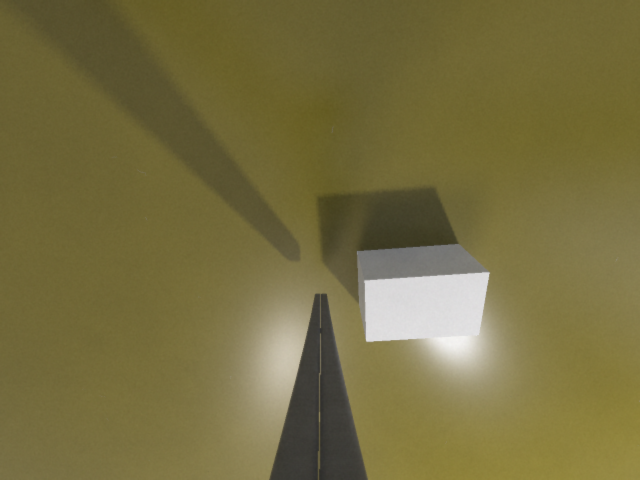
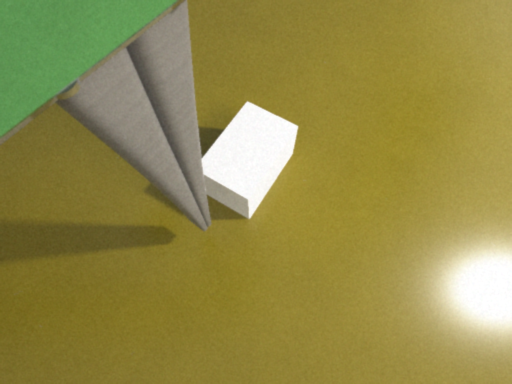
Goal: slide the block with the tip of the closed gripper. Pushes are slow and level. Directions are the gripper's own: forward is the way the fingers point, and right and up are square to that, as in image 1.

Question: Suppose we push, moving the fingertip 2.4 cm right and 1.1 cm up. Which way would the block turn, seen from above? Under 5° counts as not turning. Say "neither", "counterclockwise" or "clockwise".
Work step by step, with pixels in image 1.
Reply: The push goes from [320, 300] to [369, 283].
In image 1, it goes mostly right.
The center of mass is at [414, 290]. Projected to the push's height, it's at [416, 294].
The push's line passes above the center of mass.
Pushing right, above the center of mass, turns it clockwise.
Answer: clockwise
